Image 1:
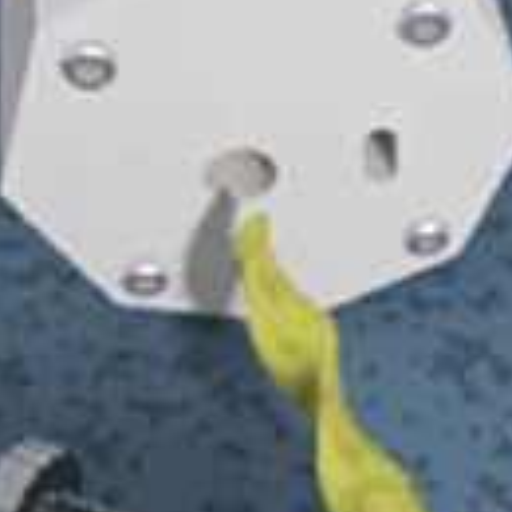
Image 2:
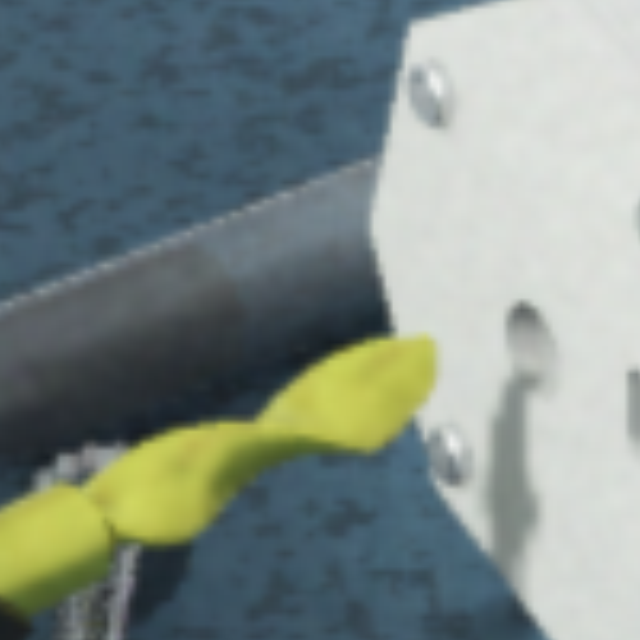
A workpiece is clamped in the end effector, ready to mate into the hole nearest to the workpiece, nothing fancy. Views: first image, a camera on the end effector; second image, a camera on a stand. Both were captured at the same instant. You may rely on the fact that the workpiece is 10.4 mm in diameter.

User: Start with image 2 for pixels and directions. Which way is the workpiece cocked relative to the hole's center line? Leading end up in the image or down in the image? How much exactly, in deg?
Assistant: up, 7°
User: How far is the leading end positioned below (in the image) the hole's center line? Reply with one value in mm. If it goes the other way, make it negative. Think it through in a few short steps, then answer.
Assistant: Leading end at (420, 372), hole at (533, 351)
Gap along the axis ≈ 13.5 mm
Pushed straight in, it lands at (532, 338)
Its miss has a component of 12.5 px up in the image
Scale that way ≈ 9.74 px/mm
Offset = 12.5 / 9.74 = 1.3 mm
=> -1.3
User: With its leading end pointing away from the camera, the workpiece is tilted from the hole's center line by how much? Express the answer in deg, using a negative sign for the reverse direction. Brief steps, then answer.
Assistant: If it were straight, the workpiece would be seen about 63° from end-on
It's seen about 52° from end-on
Its rear end leans 63 - 52 = 11° toward the camera, so its leading end points away from the camera
=> 11
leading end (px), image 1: (249, 239)
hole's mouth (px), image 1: (240, 175)
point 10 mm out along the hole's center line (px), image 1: (247, 227)
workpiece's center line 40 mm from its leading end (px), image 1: (360, 475)
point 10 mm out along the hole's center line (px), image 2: (450, 376)
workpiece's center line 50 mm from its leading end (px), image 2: (44, 549)
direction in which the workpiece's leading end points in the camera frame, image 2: [0.74, -0.35, 0.58]
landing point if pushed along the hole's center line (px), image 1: (239, 168)
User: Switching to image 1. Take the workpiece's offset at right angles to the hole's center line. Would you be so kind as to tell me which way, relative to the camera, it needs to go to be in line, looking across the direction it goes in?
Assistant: Away from the camera
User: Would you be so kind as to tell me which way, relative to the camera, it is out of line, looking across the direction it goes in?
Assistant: Toward the camera
